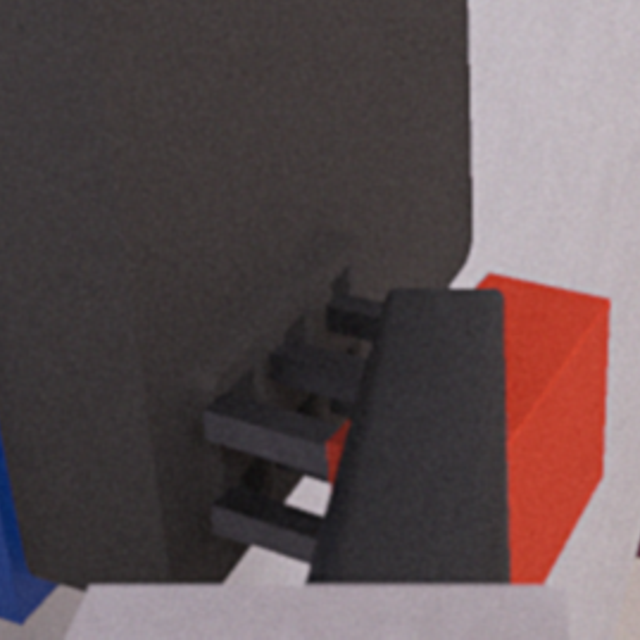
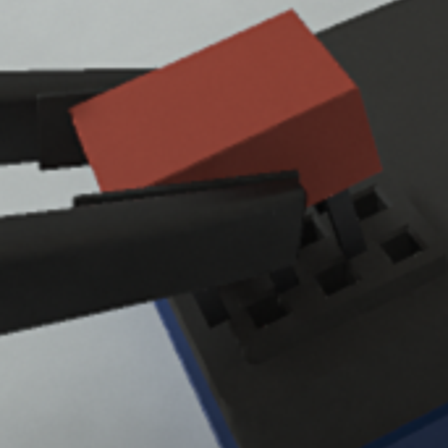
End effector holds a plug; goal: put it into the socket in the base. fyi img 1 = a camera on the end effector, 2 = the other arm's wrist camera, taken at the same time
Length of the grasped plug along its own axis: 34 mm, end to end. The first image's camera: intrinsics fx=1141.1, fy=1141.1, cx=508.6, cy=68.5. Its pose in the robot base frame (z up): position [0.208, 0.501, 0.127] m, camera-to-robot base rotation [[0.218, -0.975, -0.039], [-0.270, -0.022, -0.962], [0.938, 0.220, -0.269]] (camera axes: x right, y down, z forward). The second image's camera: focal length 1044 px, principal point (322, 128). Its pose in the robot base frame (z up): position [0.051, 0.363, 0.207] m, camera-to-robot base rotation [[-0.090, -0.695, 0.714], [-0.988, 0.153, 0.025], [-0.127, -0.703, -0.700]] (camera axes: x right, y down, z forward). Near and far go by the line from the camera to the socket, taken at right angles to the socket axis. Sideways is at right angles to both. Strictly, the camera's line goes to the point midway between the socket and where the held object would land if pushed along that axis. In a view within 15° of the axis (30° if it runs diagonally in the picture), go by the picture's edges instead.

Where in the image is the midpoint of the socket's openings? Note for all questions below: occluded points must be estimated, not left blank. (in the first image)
(303, 382)
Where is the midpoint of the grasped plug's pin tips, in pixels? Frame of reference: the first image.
(281, 403)
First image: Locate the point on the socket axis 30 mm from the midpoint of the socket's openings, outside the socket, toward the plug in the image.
(532, 431)
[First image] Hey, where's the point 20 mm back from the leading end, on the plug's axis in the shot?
(432, 446)
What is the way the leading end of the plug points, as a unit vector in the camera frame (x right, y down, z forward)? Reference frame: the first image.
[-0.92, -0.13, 0.38]
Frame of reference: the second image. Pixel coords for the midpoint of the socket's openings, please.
(318, 253)
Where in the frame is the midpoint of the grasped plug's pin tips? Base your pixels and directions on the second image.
(272, 258)
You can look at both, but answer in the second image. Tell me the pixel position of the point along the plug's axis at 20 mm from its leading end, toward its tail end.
(236, 170)
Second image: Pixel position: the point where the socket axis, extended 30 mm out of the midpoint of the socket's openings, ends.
(281, 109)
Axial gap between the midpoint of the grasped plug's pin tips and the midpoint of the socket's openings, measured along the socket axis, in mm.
1.2 mm
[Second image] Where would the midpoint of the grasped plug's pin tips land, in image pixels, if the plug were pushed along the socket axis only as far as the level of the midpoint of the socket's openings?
(274, 263)
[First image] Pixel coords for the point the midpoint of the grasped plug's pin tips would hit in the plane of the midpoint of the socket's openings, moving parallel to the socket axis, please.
(272, 401)
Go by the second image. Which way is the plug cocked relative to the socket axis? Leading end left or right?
right
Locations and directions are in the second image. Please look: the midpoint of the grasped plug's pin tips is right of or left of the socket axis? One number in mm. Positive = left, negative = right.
7.4
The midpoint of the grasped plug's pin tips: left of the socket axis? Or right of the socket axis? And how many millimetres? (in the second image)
7.4 mm left
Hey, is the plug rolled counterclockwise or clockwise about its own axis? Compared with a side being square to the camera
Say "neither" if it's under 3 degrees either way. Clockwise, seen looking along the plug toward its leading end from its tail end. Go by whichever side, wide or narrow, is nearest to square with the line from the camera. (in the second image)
counterclockwise
